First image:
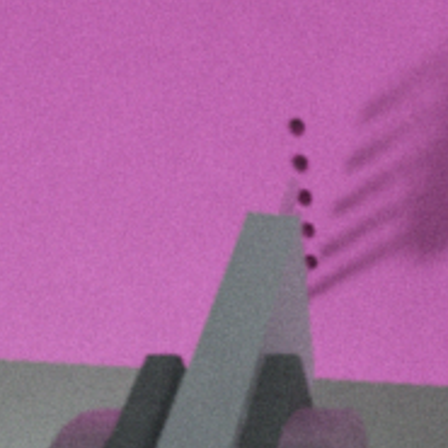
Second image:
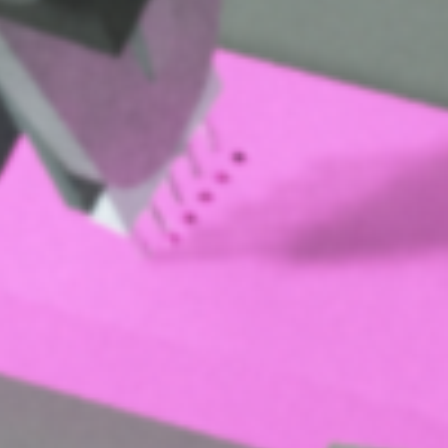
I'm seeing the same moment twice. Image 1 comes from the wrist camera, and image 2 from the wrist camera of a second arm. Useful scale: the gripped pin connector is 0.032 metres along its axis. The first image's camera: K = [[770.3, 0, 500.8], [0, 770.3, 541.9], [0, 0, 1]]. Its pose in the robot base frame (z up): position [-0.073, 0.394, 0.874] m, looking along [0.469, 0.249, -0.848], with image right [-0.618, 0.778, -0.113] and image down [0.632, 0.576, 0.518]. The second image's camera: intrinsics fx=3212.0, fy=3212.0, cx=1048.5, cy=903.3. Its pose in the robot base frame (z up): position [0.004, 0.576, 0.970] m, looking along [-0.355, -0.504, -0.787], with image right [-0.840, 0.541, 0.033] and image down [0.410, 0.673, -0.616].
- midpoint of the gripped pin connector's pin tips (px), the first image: (300, 244)
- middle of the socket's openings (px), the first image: (304, 197)
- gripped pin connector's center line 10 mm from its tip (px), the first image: (278, 319)
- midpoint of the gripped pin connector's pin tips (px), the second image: (180, 201)
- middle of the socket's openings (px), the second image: (207, 196)
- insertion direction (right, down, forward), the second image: [-0.03, 0.62, 0.79]
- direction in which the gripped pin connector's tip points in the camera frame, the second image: [-0.02, 0.28, 0.96]
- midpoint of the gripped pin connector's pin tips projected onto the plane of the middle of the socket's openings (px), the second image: (185, 222)
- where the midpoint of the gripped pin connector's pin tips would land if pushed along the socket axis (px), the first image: (308, 240)

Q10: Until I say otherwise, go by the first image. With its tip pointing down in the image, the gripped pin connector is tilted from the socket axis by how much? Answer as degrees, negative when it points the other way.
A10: -22

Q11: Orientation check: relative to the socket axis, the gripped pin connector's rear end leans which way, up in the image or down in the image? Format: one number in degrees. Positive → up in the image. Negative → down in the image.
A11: -22

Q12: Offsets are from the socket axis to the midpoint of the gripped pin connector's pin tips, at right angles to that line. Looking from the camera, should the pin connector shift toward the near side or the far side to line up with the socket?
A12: Near side

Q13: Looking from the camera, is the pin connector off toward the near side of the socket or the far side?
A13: Far side

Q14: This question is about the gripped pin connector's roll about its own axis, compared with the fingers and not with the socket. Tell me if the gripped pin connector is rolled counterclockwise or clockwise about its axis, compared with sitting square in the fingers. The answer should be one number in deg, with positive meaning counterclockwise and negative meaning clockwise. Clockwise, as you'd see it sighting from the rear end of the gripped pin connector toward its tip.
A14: -6

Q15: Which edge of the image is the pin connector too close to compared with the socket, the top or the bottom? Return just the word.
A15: bottom

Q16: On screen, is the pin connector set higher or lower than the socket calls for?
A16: lower

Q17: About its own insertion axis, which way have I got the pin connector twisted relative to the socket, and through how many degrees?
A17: Clockwise, through 6 degrees.

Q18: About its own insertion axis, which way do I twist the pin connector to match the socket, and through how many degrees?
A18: Counterclockwise, through 6 degrees.
